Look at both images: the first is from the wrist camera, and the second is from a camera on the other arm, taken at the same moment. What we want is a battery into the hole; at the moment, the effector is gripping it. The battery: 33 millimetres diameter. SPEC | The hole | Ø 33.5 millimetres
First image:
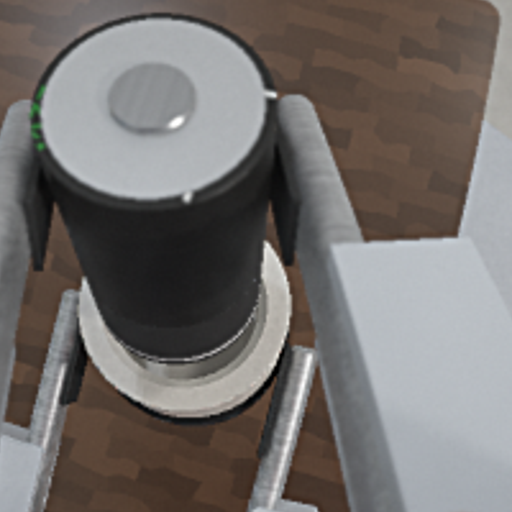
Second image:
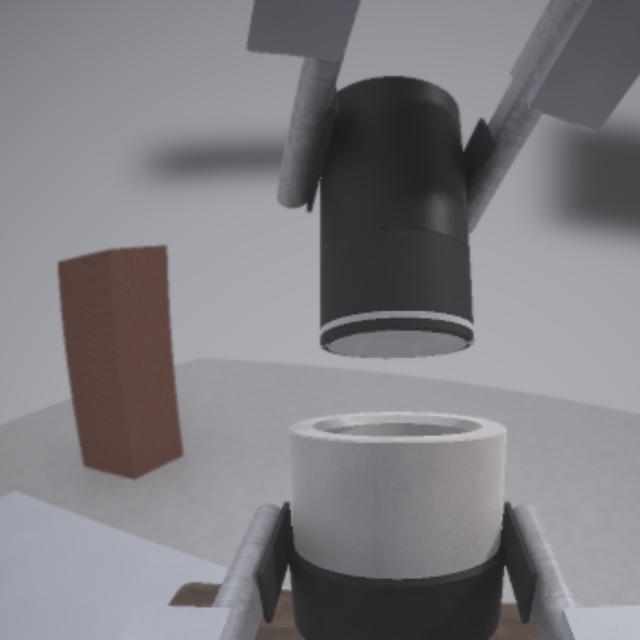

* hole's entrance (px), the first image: [183, 304]
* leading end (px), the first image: [177, 287]
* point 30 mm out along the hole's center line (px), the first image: [171, 271]
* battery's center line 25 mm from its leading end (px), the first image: [169, 229]
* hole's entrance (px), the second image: [397, 423]
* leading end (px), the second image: [397, 346]
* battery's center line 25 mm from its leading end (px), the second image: [394, 240]
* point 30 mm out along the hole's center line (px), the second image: [397, 287]
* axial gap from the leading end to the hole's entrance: 17.1 mm
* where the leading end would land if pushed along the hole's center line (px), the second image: [397, 423]
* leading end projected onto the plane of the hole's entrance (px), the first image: [183, 304]
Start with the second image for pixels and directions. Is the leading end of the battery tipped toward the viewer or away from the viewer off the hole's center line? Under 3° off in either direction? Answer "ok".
toward
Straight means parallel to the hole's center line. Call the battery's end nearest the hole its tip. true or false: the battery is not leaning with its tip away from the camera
true
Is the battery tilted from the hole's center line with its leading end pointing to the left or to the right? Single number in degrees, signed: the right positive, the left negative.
+1
